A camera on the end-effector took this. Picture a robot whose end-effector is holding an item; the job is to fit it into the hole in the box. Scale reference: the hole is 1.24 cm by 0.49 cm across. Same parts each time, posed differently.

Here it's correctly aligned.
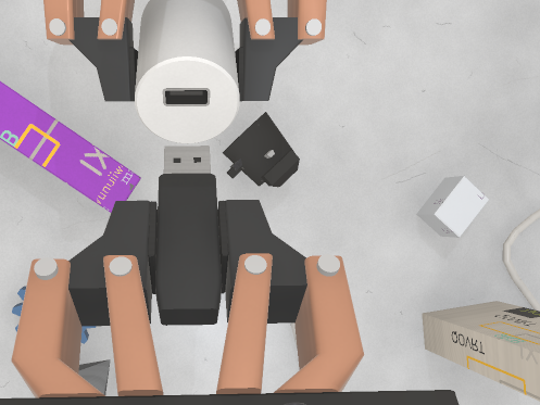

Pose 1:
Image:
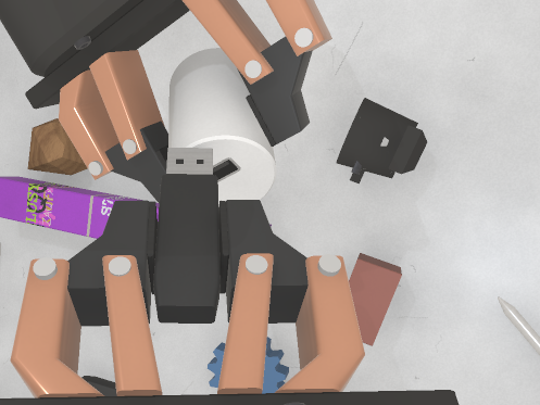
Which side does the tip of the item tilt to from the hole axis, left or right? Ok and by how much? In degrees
2 degrees right

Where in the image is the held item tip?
(190, 153)

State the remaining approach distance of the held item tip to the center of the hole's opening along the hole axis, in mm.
1.8 mm

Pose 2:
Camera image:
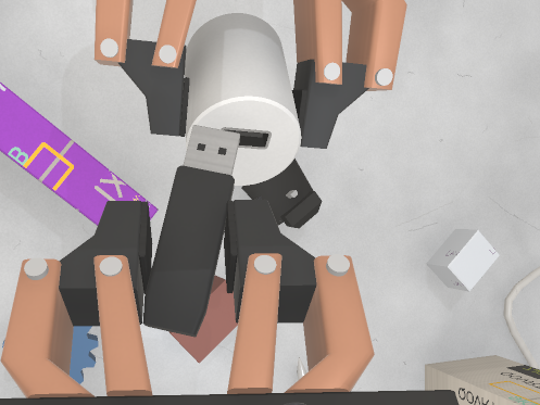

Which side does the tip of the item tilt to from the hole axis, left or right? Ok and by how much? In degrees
17 degrees right

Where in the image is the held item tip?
(216, 132)

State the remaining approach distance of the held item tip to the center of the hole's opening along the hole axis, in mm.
5.6 mm

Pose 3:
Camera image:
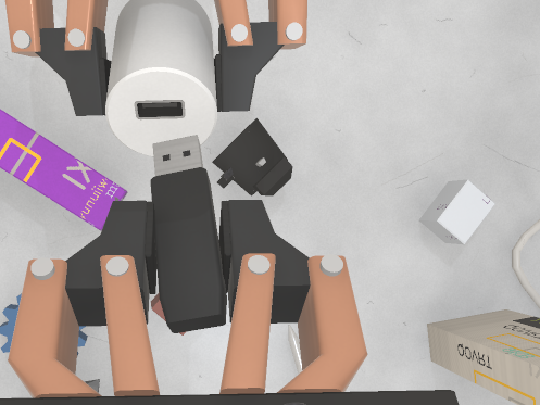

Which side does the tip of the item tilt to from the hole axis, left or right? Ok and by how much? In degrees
5 degrees left

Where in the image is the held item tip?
(176, 144)

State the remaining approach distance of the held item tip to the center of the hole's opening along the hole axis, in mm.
13.5 mm

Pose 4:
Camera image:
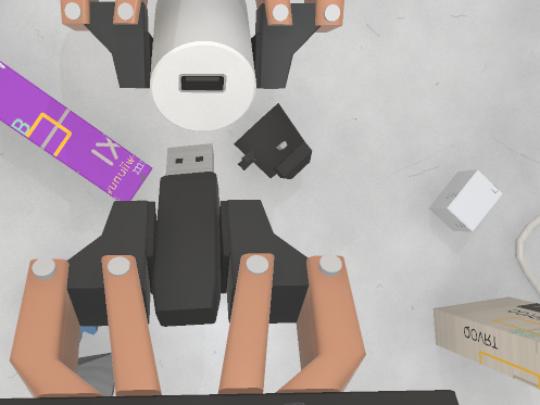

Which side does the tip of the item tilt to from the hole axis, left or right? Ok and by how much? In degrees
1 degree right

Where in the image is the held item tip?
(190, 151)

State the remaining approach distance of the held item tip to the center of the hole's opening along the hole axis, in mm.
25.1 mm

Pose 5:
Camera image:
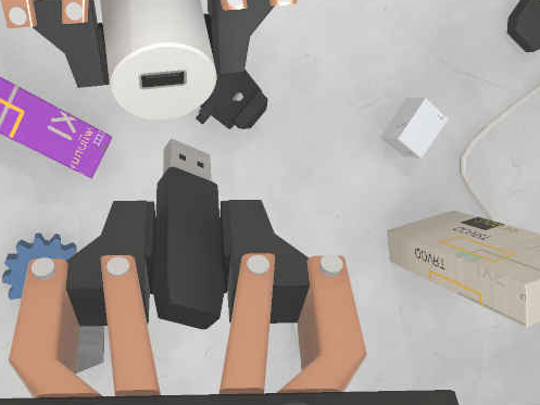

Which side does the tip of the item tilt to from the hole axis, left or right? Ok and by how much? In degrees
7 degrees right

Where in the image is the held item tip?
(187, 151)

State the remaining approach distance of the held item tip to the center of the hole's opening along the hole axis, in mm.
26.1 mm
